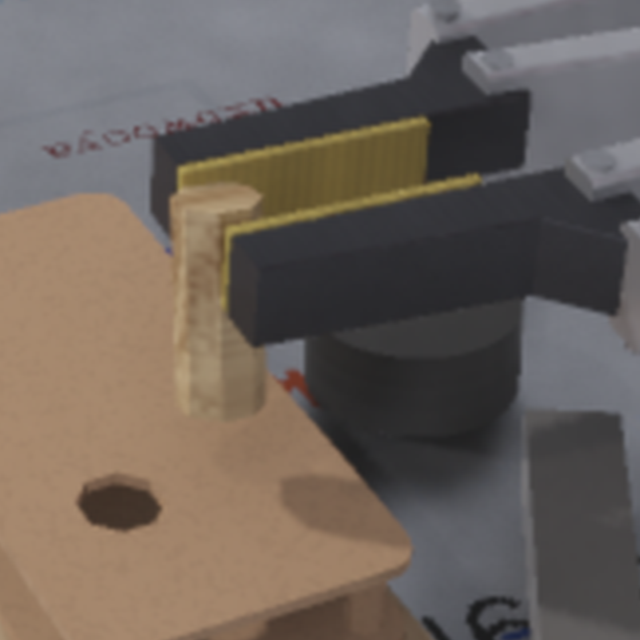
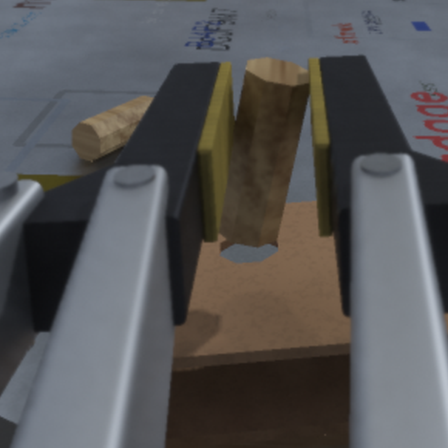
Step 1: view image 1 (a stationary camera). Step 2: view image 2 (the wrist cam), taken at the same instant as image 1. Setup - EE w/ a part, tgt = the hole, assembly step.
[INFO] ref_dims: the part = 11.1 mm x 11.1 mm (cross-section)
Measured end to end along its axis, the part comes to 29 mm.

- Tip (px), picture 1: x=221, y=403
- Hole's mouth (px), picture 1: x=120, y=502
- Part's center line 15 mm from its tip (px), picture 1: x=218, y=298
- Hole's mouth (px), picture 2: x=248, y=247
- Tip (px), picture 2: x=246, y=227
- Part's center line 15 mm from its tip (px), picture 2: x=262, y=148
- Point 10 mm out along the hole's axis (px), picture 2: x=245, y=198
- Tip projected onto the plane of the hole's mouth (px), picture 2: x=249, y=290
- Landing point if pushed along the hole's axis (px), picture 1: x=218, y=472

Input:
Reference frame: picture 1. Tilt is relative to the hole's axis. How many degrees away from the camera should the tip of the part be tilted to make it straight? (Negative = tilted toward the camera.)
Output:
14°

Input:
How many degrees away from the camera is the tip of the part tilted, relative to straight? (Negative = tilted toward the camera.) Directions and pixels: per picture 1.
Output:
-14°

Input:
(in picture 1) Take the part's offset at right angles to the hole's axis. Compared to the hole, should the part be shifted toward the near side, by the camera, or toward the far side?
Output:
Toward the near side, 7.1 mm.

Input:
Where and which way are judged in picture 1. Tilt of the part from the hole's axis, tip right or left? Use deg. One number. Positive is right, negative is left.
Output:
3
